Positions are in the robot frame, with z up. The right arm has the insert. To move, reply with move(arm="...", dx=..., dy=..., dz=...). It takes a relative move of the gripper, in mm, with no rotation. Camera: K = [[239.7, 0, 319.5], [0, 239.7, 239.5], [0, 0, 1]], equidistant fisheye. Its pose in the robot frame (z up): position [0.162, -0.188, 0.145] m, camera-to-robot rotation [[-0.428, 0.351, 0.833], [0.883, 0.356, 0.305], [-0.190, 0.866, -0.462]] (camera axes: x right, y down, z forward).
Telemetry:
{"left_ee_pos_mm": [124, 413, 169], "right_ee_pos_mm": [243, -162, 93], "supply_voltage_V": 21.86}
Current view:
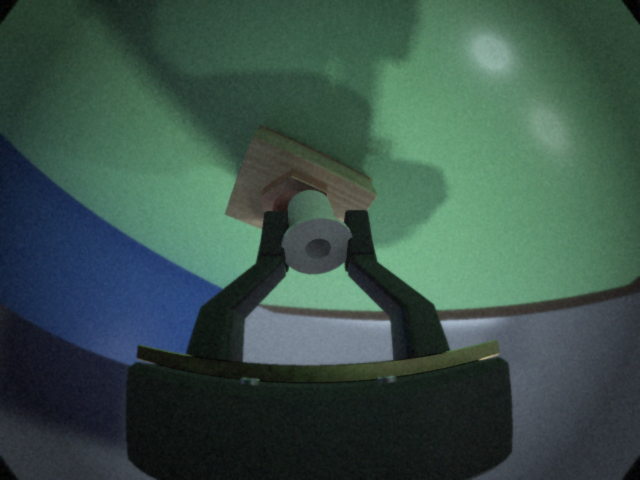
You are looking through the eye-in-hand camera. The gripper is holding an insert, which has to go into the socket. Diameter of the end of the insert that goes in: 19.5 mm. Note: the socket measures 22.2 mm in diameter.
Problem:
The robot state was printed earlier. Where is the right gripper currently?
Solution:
[243, -162, 93]
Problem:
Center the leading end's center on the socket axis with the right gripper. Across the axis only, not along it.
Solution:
move(arm="right", dx=7, dy=-4, dz=3)
